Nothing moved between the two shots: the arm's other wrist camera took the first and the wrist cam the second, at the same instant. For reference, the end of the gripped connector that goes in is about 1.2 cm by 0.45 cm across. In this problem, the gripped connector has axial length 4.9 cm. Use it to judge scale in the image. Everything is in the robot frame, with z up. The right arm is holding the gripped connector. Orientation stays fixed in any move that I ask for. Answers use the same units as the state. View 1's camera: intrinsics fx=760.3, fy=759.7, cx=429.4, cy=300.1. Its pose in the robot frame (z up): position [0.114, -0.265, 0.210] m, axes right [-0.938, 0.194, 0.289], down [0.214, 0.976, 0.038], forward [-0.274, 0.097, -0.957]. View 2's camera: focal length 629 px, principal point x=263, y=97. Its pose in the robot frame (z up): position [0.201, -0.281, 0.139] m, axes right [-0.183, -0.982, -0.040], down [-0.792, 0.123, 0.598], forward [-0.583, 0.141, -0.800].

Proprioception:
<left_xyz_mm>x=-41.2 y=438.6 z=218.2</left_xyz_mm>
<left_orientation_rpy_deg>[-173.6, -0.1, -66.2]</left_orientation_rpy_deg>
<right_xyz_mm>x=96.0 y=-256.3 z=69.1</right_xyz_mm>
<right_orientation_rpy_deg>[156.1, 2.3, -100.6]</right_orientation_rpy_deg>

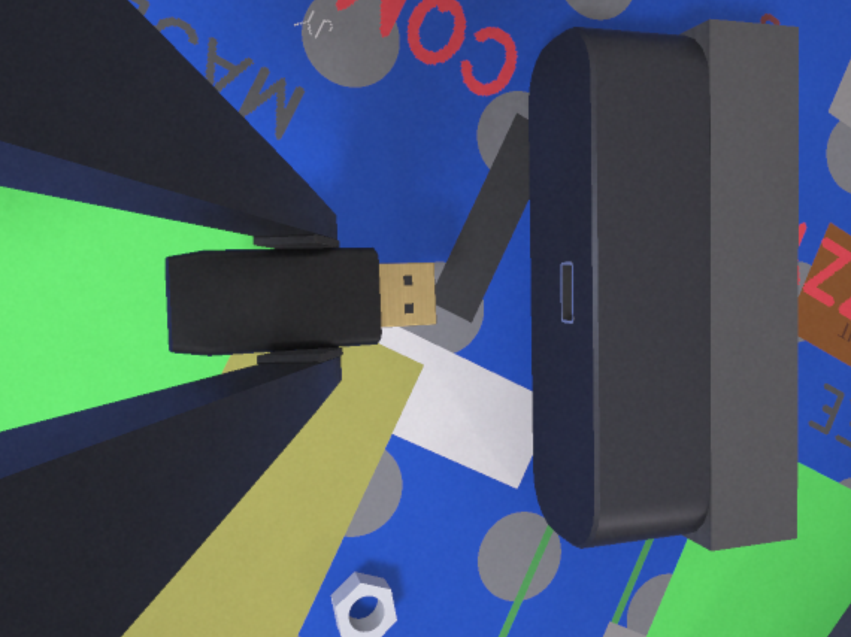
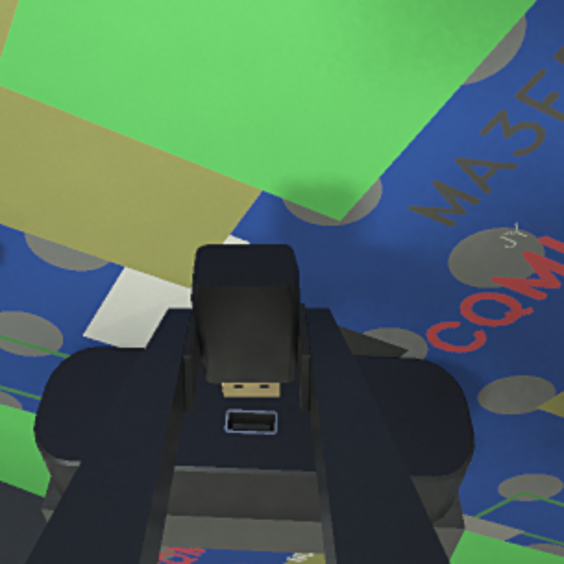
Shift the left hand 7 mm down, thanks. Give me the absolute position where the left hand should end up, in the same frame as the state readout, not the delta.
x=-41.2 y=438.6 z=211.2

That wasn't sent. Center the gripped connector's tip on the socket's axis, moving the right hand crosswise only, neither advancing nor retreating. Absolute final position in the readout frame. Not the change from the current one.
x=96.2 y=-255.3 z=60.2
